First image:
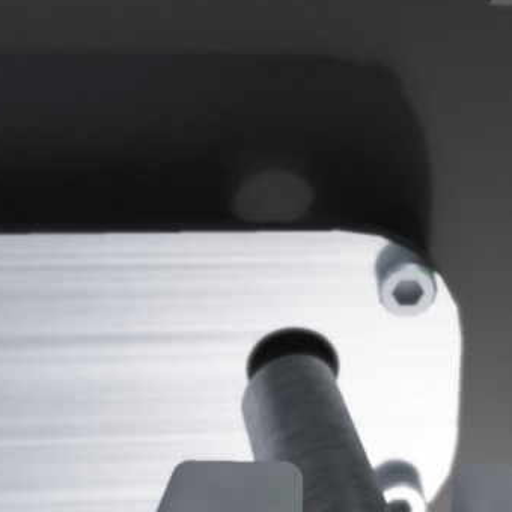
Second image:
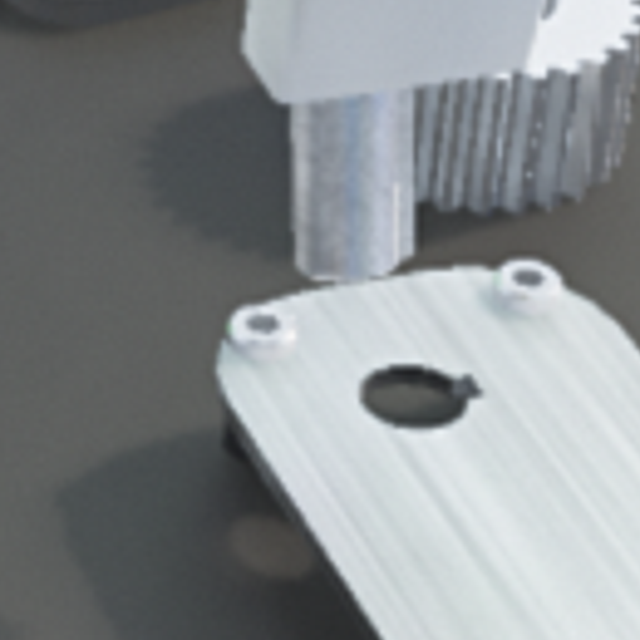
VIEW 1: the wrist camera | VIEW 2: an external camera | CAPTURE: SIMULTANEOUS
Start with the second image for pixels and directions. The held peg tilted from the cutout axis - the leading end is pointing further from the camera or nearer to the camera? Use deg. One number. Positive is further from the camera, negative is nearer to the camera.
-12
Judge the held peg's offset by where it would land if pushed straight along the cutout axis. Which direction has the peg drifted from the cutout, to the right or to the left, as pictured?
It has drifted to the left.
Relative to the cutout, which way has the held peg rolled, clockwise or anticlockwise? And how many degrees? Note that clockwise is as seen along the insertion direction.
0°
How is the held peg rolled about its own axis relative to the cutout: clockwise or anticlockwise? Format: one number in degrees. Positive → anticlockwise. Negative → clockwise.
0
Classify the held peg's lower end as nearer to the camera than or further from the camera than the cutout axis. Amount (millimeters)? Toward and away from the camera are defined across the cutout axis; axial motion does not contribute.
3.4 mm nearer
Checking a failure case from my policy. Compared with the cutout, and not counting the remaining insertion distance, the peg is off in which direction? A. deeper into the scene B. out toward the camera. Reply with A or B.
B
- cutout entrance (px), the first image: (293, 367)
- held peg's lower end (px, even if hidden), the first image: (288, 395)
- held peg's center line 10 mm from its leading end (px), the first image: (316, 477)
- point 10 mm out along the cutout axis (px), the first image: (289, 438)
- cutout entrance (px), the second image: (413, 397)
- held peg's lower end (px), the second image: (346, 264)
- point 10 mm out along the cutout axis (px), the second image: (426, 293)
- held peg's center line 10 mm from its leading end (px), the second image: (344, 140)
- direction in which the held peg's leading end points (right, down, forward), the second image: [0.03, 0.87, 0.50]
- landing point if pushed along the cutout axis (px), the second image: (330, 412)
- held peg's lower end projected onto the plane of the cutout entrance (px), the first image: (293, 300)
